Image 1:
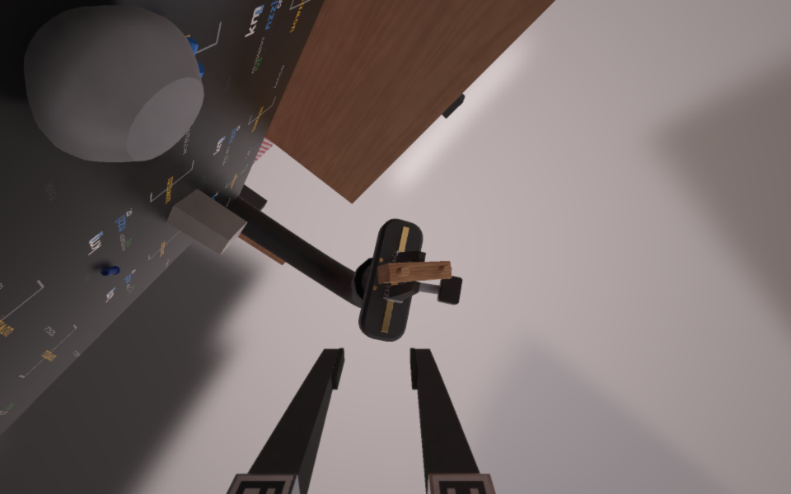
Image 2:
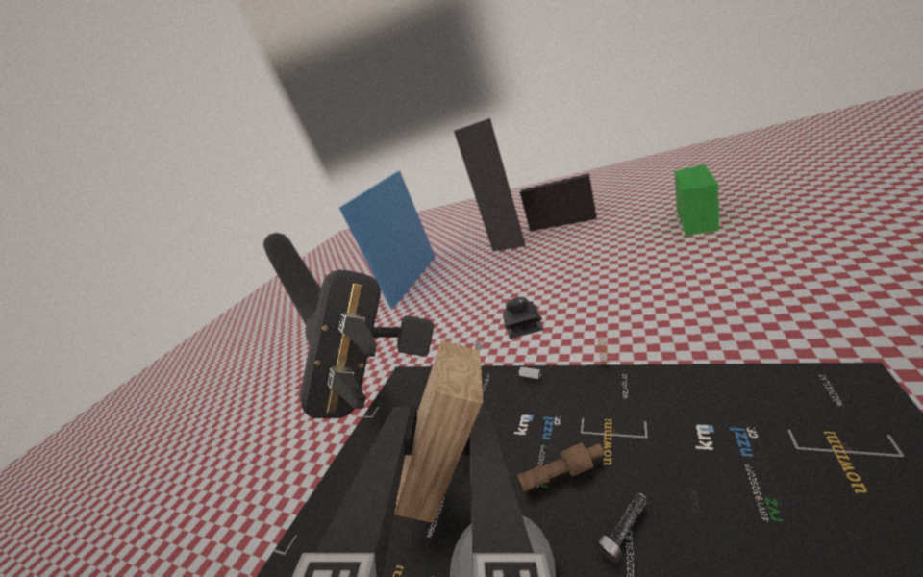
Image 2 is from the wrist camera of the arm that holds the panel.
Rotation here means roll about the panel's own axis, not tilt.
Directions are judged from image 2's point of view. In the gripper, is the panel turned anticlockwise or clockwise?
clockwise
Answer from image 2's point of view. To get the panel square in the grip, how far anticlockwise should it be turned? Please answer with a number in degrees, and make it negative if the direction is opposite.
17
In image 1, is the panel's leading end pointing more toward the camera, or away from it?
toward
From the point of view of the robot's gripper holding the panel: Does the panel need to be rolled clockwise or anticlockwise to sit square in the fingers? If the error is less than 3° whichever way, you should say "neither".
anticlockwise
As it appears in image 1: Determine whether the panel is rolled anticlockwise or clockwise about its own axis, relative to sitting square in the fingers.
anticlockwise
